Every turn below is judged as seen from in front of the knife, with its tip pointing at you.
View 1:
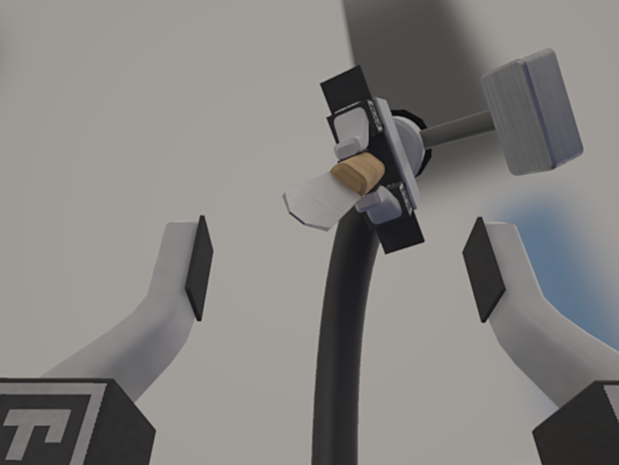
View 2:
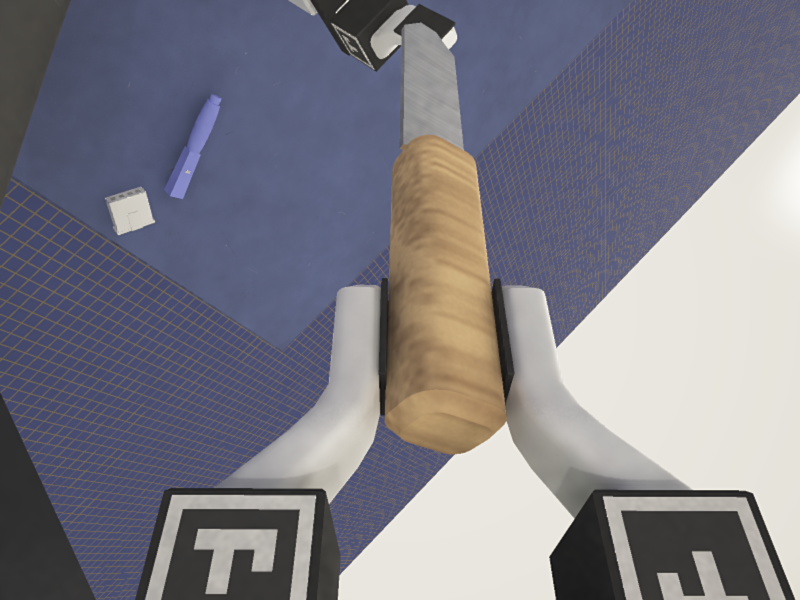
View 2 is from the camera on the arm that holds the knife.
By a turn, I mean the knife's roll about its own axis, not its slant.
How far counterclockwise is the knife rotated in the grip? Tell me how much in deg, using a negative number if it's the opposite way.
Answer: 32

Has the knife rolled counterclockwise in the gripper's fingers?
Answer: yes
